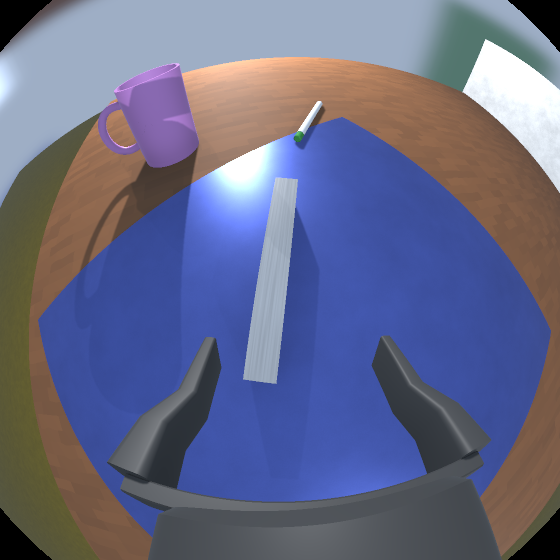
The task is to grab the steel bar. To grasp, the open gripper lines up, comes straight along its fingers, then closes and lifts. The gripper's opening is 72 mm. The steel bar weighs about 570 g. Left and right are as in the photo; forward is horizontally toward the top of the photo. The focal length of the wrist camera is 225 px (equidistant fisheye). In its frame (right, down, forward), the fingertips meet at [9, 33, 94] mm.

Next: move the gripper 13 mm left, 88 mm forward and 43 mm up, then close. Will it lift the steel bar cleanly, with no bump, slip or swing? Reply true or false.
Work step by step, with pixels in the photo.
Open fingertips: [195, 143] and [348, 142]
Their height above the table: 91 mm
Way in: clear.
Between the pads: nothing. They close 77 mm to the side of it.
Answer: false

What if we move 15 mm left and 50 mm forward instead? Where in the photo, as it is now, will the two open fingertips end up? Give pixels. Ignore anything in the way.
[199, 254] and [336, 254]

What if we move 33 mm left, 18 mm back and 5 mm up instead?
[148, 385] and [309, 398]

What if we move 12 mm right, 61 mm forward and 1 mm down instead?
[251, 237] and [379, 241]
